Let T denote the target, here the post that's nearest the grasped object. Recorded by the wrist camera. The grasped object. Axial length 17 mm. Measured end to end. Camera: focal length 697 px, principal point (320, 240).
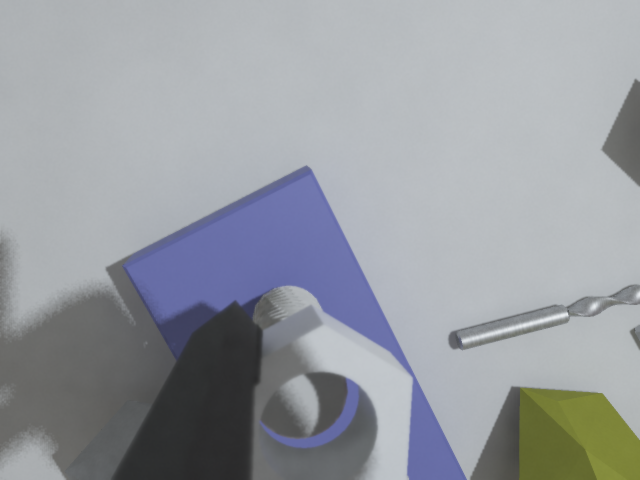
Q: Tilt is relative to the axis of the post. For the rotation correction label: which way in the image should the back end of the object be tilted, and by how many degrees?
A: Left, 4°
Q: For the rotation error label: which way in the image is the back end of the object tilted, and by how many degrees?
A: Right, 4°
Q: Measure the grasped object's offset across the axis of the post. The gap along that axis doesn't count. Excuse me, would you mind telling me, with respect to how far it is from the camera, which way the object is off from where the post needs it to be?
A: Too near the camera
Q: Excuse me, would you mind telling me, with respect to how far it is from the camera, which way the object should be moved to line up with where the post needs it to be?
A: Farther from the camera
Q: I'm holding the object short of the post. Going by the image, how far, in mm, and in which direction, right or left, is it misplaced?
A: 1.3 mm, right
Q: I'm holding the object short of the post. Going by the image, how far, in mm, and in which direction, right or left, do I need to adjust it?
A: 1.3 mm, left
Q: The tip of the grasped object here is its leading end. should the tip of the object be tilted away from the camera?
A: no
